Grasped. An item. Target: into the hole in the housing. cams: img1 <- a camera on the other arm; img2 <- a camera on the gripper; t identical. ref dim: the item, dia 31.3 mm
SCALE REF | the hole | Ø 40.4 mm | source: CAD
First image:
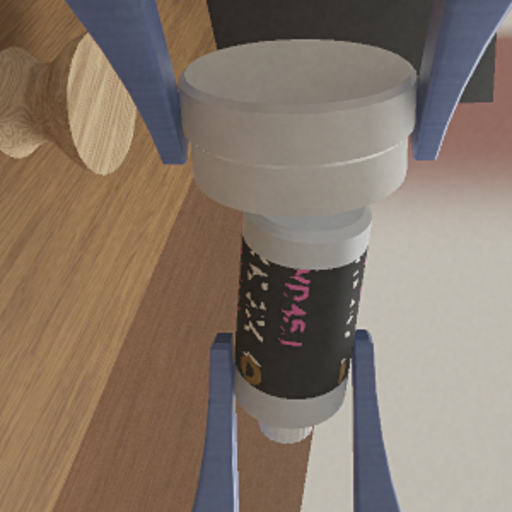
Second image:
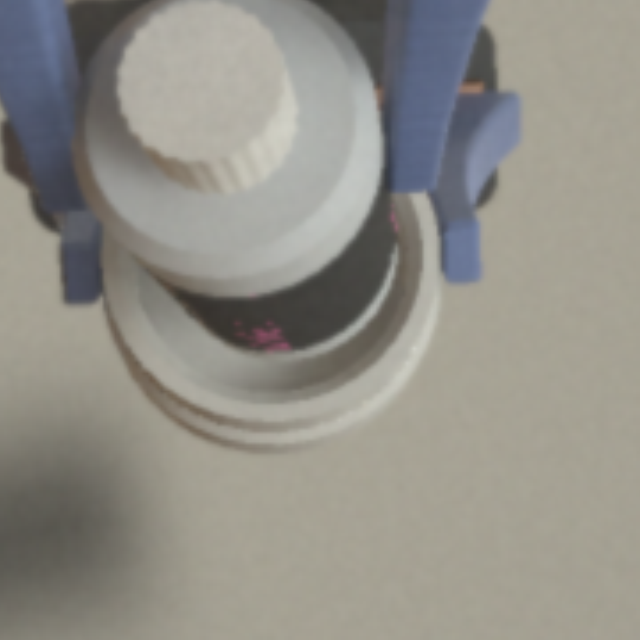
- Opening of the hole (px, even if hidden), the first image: x=300, y=166
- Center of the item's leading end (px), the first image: x=309, y=201
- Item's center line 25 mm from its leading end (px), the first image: x=300, y=285
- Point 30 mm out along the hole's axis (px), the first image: x=302, y=276
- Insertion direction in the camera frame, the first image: [-0.01, -0.92, -0.39]
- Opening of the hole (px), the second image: x=270, y=251
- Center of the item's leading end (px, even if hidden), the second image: x=284, y=249
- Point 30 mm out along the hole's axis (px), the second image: x=268, y=188
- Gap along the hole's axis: 10 mm
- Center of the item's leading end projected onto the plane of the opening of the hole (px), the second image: x=284, y=268
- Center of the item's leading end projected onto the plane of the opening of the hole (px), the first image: x=308, y=162
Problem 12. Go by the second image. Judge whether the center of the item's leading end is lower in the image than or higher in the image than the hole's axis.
Lower
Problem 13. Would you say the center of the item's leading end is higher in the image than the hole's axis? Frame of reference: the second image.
No
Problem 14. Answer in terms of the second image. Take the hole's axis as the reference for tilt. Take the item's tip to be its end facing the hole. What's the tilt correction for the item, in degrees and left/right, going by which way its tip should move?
6.1° left
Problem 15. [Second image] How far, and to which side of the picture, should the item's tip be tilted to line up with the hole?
6.1° to the left
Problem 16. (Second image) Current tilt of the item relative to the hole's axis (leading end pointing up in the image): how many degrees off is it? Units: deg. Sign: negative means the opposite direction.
2.9
